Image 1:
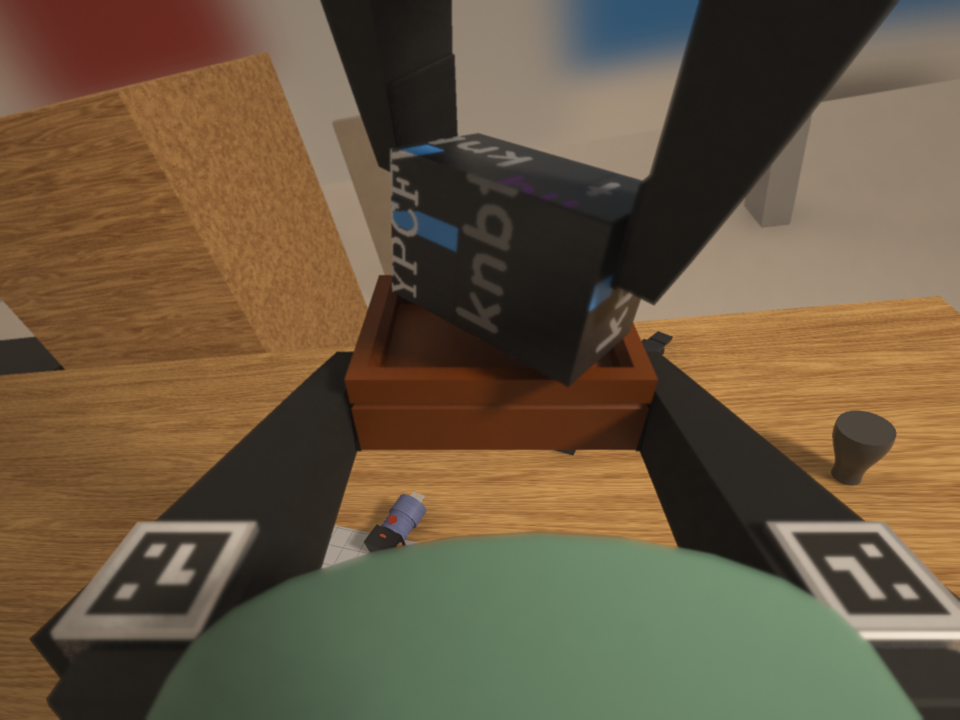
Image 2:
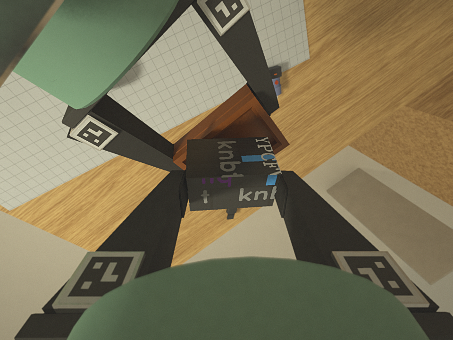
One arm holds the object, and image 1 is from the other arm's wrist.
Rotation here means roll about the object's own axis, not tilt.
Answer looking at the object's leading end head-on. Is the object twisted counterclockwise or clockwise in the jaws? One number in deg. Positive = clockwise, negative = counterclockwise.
-1.4
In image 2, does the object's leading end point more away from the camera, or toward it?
away
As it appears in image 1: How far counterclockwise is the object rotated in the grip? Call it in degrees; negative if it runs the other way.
-1.4
